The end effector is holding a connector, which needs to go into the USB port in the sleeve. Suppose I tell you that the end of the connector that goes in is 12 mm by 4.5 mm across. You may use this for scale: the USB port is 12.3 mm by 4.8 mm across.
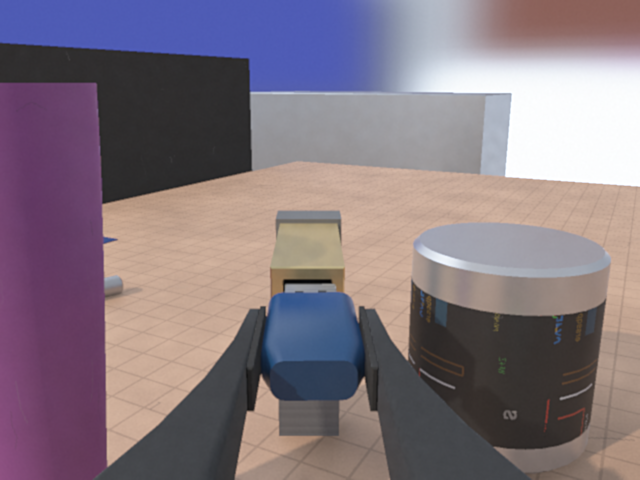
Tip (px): [310, 292]
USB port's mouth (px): [307, 288]
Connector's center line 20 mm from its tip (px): [311, 326]
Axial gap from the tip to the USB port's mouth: 5.1 mm
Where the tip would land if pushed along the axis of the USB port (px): [310, 285]

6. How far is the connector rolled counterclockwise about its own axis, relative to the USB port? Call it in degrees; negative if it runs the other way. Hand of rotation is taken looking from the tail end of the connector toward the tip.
0

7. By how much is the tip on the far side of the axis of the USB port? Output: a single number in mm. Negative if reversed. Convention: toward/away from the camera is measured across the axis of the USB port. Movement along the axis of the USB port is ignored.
-0.7

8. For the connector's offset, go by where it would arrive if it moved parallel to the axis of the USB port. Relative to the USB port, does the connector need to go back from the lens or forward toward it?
Back from the lens, 0.7 mm.

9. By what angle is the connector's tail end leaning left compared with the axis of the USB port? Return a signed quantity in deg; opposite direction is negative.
-1

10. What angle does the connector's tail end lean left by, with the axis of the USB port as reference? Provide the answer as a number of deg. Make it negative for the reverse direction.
-1
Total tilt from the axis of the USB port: 1 degree
